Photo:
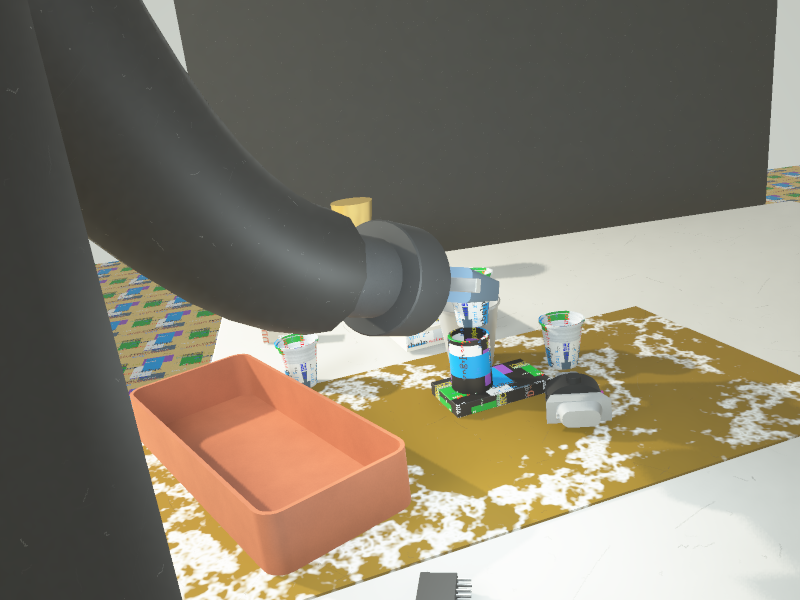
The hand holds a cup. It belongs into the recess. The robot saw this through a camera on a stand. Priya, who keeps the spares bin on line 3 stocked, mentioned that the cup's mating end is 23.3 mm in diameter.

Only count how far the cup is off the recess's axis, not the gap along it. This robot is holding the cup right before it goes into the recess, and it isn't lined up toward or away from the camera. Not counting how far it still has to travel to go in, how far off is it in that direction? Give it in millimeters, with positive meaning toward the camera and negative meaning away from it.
-18.7 mm

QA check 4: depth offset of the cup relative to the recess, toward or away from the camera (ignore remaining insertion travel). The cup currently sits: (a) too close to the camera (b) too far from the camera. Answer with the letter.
b

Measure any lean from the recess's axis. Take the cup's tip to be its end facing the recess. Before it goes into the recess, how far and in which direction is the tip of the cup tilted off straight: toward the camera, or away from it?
4.9° toward the camera

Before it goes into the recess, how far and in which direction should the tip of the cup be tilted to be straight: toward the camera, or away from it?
4.9° away from the camera

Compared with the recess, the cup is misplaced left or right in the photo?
Right
